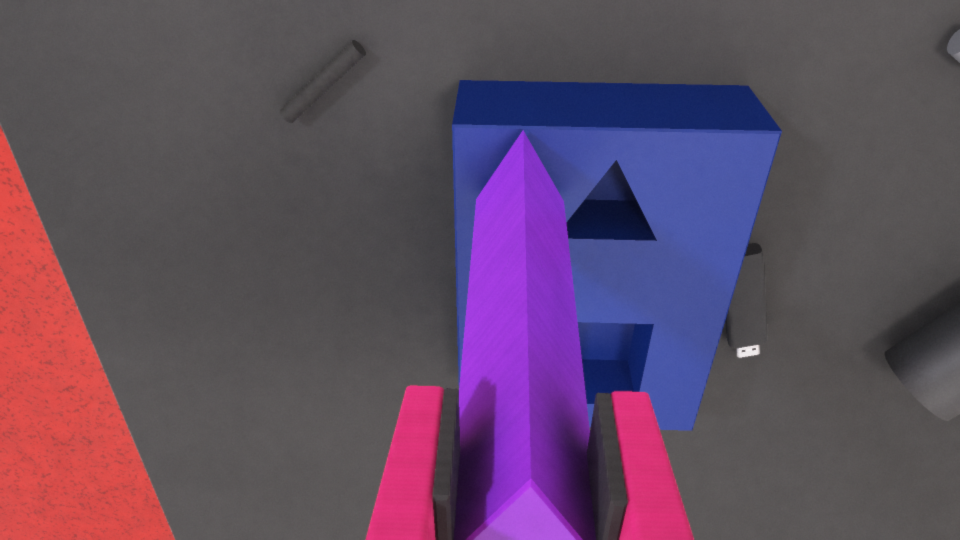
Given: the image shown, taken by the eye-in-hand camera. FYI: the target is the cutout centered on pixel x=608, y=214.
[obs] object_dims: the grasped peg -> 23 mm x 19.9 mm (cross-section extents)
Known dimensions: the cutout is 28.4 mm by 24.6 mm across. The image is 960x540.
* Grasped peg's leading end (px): (520, 176)
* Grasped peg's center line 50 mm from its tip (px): (522, 301)
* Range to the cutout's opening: 18.2 cm
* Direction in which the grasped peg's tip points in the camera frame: [0.04, -0.60, 0.80]
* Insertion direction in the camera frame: [0.03, -0.60, 0.80]
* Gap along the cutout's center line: 1.3 mm
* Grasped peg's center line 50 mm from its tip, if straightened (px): (523, 301)
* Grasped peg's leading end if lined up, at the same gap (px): (609, 216)
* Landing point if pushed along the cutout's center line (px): (520, 174)
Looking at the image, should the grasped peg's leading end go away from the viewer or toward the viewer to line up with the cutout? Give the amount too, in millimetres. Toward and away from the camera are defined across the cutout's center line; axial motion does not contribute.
Away, 15.7 mm
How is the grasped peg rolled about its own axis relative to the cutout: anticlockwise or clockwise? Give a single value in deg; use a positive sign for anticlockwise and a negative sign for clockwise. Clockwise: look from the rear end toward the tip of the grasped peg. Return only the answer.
0.0
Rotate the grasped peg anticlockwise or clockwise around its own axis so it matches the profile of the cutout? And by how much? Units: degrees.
0.0°
